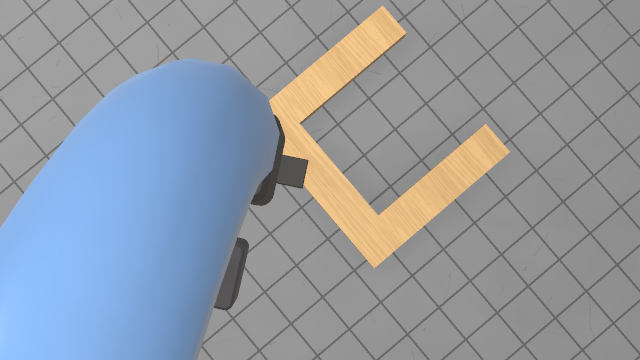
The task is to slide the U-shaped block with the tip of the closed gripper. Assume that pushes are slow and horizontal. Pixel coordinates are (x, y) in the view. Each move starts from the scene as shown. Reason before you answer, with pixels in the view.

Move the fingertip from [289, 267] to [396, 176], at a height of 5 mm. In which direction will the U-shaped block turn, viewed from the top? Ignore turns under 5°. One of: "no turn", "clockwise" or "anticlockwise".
Center of mass: [364, 147]
Looking along the push, its line passes 32 mm right of the center of mass.
Pushing on the right turns it counterclockwise.
Answer: anticlockwise

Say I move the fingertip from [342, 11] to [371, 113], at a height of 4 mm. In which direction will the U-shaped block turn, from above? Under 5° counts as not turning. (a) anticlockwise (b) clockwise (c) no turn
Center of mass: [364, 147]
Looking along the push, its line passes 12 mm left of the center of mass.
Pushing on the left turns it clockwise.
Answer: b

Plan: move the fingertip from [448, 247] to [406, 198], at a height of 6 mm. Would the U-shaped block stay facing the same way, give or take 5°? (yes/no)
Center of mass: [364, 147]
Looking along the push, its line passes 1 mm left of the center of mass.
That leaves almost no lever to turn it.
Answer: yes

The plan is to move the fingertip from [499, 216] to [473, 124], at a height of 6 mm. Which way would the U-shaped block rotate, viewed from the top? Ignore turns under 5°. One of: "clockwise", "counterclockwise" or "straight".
Center of mass: [364, 147]
Looking along the push, its line passes 86 mm right of the center of mass.
Pushing on the right turns it counterclockwise.
Answer: counterclockwise

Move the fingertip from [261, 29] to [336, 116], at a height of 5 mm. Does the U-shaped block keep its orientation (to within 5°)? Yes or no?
Center of mass: [364, 147]
Looking along the push, its line passes 1 mm right of the center of mass.
That leaves almost no lever to turn it.
Answer: Yes
